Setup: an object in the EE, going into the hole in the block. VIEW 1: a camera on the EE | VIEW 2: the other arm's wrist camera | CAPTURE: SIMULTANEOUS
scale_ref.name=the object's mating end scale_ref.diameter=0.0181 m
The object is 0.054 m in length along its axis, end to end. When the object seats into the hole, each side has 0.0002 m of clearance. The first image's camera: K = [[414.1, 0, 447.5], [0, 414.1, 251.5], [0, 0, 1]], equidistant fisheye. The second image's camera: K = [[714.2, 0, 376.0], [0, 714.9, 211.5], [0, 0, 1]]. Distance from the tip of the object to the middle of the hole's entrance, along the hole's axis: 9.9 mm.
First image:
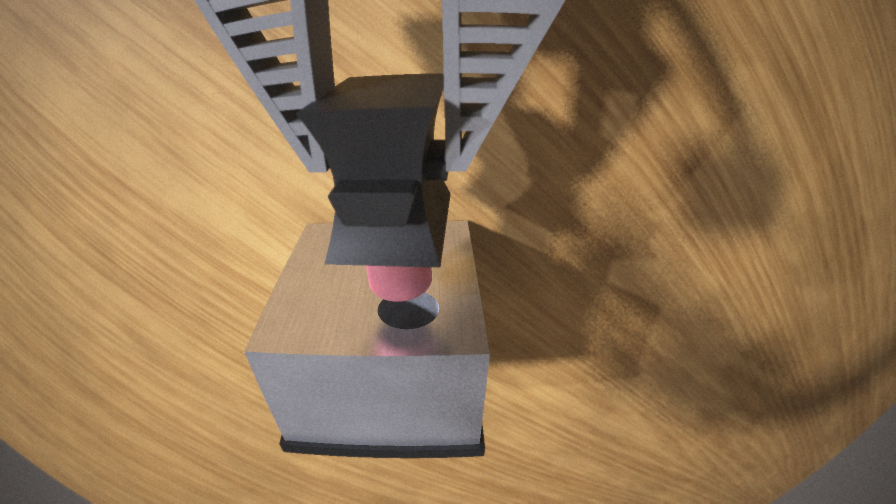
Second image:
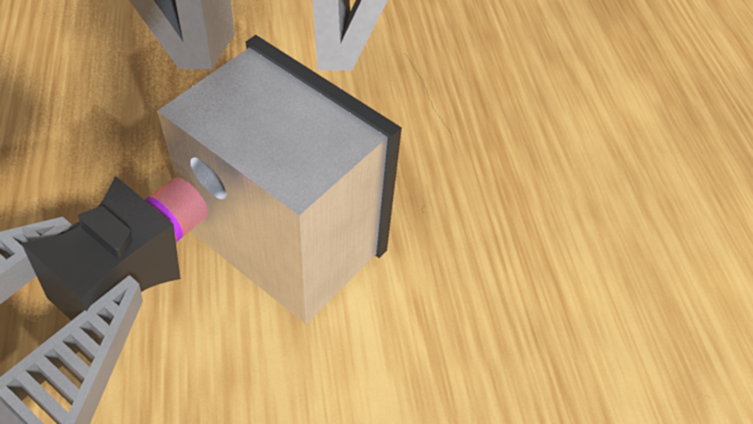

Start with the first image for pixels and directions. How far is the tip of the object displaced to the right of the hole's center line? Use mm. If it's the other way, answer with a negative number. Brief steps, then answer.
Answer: Tip at [400, 281], hole at [408, 308]
Gap along the axis ≈ 9.9 mm
Pushed straight in, it lands at [402, 308]
Its miss has a component of 5.7 px left
Scale that way ≈ 3.34 px/mm
Offset = 5.7 / 3.34 = 1.7 mm
=> -1.7
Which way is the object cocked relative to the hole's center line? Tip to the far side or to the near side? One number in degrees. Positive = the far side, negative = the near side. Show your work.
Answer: If it were straight, the object would be seen about 54° from end-on
It's seen about 52° from end-on
Its rear end leans 54 - 52 = 2° to the near side, so its tip points to the far side
=> 2
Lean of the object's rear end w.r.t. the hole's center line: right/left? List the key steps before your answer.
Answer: Tip at [400, 281]
50 mm back along its center line: [384, 107]
If it were straight, that would be at [391, 104]
The difference has a component of 6.9 px left
At about 4.35 px/mm, that's 6.9 / 4.35 = 1.6 mm
Its rear end leans asin(1.6 / 50) = 2° that way, so its tip points right
=> Left
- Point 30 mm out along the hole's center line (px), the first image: [403, 218]
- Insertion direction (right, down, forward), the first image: [-0.01, 0.85, 0.52]
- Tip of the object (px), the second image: [190, 197]
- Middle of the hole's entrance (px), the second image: [208, 178]
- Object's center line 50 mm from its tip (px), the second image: [74, 288]
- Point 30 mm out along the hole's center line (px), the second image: [143, 229]
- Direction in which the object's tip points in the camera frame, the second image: [0.61, -0.59, 0.52]
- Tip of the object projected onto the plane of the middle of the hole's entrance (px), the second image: [211, 181]
